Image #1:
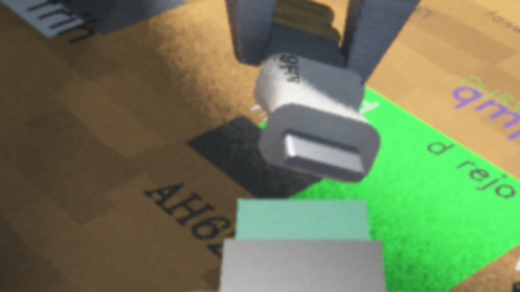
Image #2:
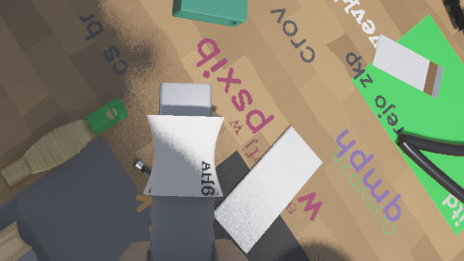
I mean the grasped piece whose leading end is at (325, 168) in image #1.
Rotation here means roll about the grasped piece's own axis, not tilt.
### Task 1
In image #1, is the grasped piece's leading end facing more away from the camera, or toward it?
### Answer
Toward
